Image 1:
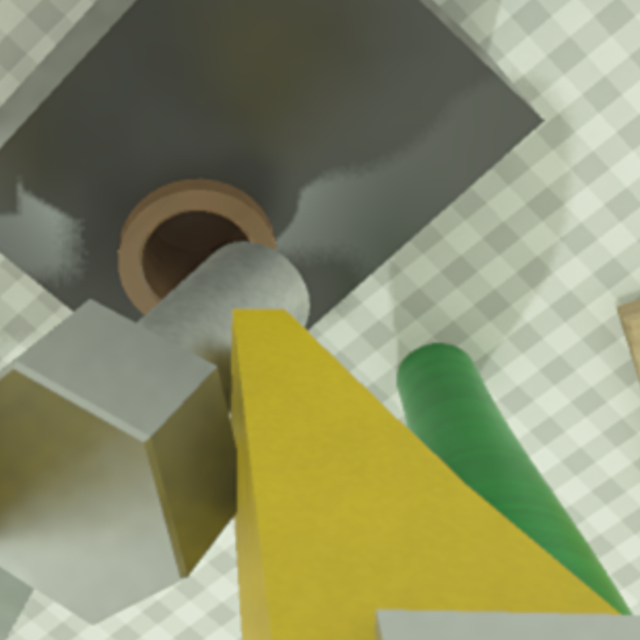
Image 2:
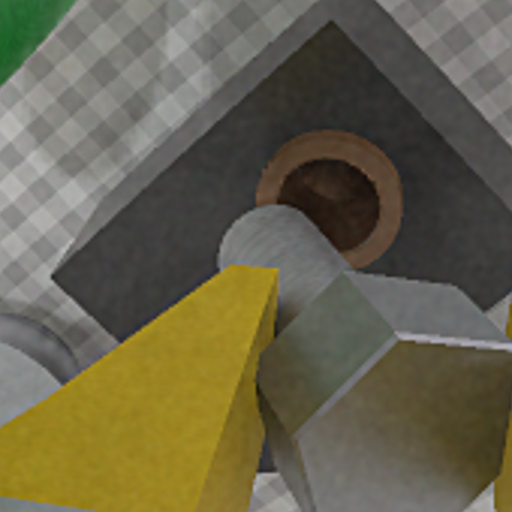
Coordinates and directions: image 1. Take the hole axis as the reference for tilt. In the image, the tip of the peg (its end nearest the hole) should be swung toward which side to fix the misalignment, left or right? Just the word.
left
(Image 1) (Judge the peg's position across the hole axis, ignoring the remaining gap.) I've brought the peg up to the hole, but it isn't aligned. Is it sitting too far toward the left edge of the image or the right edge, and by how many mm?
The right edge, 6.7 mm
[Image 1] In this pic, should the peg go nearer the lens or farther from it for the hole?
Farther
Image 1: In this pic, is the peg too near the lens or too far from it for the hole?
Too near
